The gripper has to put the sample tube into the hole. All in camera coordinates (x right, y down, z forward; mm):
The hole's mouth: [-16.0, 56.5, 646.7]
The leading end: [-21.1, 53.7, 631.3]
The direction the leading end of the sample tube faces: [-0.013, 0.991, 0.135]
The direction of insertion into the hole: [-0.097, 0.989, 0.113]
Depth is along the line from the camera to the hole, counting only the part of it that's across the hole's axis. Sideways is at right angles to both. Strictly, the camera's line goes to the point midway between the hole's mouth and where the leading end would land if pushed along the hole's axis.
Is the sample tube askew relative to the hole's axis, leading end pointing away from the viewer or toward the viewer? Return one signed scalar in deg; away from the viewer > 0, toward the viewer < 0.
1
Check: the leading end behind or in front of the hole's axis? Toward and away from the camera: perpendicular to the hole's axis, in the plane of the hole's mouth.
In front
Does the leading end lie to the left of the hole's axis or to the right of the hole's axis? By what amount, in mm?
Left, 5.7 mm
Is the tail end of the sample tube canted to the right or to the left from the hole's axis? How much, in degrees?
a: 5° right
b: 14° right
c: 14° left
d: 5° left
d
